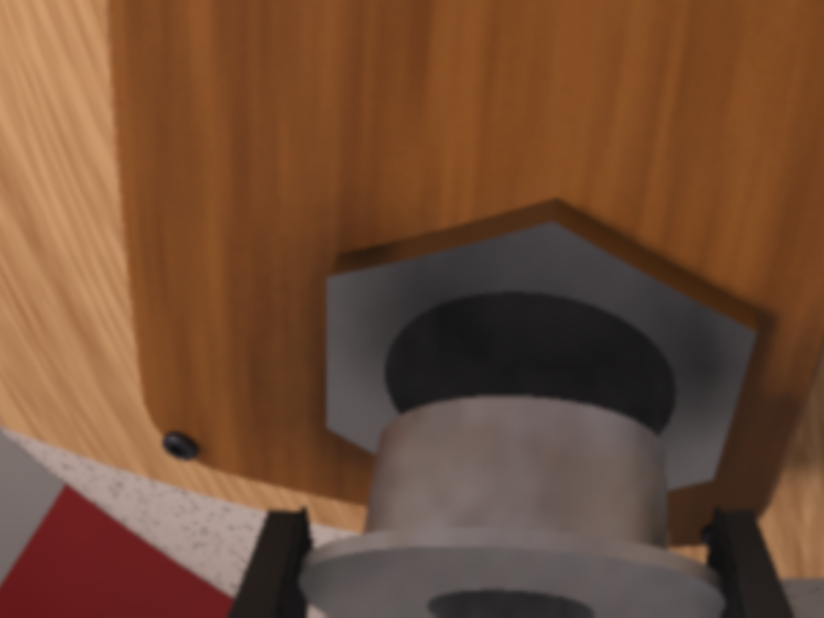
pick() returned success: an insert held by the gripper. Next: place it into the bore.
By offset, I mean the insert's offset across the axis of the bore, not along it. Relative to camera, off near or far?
Far
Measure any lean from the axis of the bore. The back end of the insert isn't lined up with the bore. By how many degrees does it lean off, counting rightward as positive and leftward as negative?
+5.0°
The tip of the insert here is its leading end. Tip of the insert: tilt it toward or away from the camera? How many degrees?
Away, 14.0°
